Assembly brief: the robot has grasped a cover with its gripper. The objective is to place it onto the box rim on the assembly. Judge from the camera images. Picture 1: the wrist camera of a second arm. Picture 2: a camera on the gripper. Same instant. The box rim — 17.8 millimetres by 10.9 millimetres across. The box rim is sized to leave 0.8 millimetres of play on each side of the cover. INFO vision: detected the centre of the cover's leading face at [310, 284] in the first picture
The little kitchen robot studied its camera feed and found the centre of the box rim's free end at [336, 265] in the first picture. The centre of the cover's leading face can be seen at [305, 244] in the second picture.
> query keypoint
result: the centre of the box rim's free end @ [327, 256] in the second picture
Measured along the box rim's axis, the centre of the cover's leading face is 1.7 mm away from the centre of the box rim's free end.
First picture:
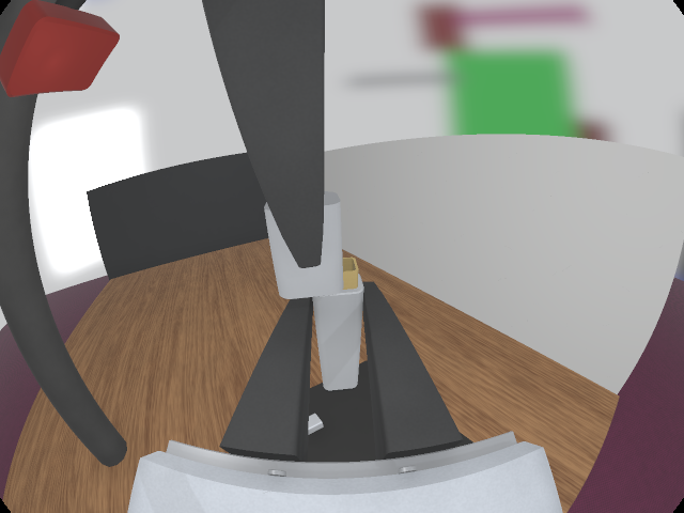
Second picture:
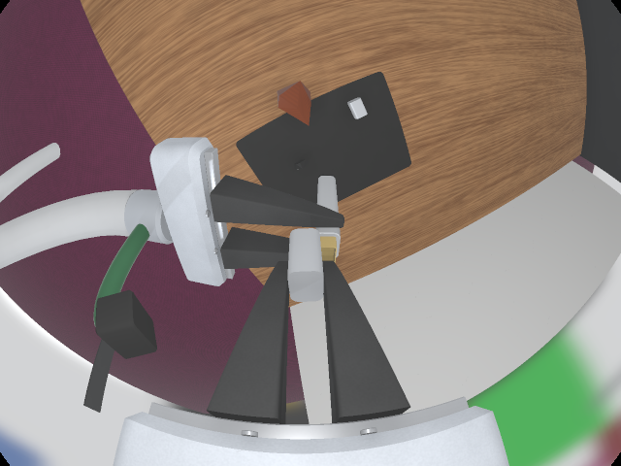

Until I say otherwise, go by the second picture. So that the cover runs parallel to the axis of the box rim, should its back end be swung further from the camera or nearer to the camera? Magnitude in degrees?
further, 1°
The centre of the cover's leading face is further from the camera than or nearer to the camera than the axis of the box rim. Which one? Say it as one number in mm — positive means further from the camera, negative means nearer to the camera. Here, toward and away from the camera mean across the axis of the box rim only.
-11
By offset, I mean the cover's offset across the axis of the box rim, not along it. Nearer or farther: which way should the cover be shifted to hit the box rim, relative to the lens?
Farther
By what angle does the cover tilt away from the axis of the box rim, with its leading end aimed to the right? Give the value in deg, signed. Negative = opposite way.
-5
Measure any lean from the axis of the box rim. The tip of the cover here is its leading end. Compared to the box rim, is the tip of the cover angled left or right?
Left.
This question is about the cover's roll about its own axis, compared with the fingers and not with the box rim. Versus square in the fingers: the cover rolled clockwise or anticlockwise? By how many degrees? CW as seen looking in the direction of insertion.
anticlockwise, 2°
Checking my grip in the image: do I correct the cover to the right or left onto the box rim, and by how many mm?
Right, 14 mm
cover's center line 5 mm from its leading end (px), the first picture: [309, 273]
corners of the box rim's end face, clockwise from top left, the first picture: [315, 259], [354, 256], [359, 271], [316, 274]
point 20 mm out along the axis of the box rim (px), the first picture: [335, 223]
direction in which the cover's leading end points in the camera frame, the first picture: [0.03, 0.88, 0.48]
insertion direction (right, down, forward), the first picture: [0.01, 0.84, 0.54]
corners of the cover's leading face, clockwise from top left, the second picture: [289, 228], [319, 227], [319, 258], [292, 259]
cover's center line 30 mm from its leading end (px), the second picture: [306, 282]
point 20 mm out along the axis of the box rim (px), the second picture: [327, 280]
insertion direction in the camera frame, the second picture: [0.05, -0.63, 0.78]
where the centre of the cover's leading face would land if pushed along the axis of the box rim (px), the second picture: [305, 242]
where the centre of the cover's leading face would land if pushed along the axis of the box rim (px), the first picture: [311, 287]
